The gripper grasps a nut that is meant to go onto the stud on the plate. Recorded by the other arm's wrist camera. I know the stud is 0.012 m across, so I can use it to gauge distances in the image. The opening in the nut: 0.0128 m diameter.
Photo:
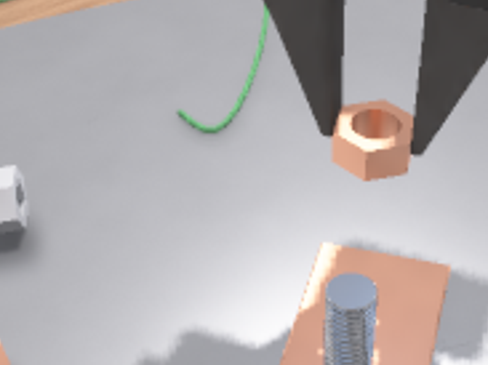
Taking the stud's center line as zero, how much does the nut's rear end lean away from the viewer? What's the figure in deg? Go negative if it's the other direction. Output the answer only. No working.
-2
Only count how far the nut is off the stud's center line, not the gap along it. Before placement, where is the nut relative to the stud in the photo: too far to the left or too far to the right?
It's too far to the right.
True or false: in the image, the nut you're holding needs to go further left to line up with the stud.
True
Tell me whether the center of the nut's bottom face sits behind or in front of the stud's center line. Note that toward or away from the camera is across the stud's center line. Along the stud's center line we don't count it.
Behind
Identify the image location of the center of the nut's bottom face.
(373, 155)
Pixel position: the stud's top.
(351, 290)
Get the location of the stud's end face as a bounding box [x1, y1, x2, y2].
[325, 271, 377, 309]
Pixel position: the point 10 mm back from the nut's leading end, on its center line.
(375, 124)
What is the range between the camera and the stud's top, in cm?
19.3 cm
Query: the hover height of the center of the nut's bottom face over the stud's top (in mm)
1
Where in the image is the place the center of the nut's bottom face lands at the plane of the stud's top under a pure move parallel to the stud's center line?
(373, 158)
